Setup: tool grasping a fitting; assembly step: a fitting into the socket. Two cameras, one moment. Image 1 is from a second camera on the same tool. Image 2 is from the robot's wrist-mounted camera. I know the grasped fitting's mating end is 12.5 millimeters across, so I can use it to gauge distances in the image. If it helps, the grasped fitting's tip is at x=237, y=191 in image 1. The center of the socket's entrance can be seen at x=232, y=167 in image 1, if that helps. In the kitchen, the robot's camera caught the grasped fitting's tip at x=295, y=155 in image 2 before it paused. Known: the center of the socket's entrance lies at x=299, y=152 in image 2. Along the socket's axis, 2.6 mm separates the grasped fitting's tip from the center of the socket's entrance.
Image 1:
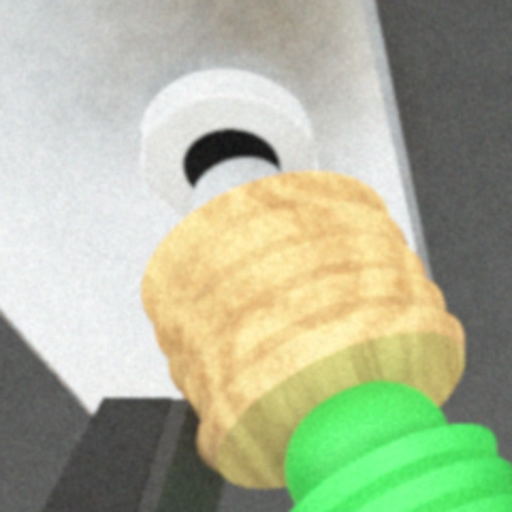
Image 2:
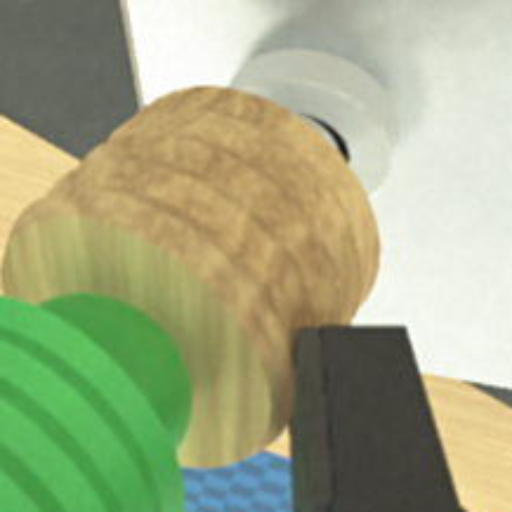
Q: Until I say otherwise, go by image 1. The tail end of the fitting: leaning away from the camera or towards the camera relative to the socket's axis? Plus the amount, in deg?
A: 7° away
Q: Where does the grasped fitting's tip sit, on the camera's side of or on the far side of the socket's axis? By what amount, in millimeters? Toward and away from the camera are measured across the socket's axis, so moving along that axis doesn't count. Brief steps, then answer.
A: Image 1: tip at x=237, y=191, socket at x=232, y=167
Image 2: tip at x=295, y=155, socket at x=299, y=152
Let g be the gap along the axis, d the offset away from image 1's camera, and s the offset to the right in image 1
s ≈ 0.3 mm
In image 1 it looks 3.1 mm out along the axis: 0.6 g + 0.8 d = 3.1
In image 2 it looks 0.5 mm out along the axis: 0.71 g - 0.7 d - 0.02 s = 0.5
Solving: g = 2.6 mm, d = 1.9 mm
Final answer: 1.9 mm to the far side
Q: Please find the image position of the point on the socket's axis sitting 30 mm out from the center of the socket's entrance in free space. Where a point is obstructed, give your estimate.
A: x=248, y=333
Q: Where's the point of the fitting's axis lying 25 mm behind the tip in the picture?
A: x=308, y=333
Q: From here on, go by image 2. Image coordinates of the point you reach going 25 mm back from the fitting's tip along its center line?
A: x=192, y=275
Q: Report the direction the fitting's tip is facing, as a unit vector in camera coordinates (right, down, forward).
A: [0.49, -0.55, 0.68]
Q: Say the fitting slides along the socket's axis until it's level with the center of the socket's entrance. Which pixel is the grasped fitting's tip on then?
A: x=300, y=140
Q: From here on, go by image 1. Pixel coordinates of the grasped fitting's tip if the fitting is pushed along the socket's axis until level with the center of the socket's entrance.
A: x=236, y=179
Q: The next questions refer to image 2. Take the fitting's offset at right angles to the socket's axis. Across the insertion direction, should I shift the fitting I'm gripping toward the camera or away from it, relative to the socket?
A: I should shift it away from the camera.
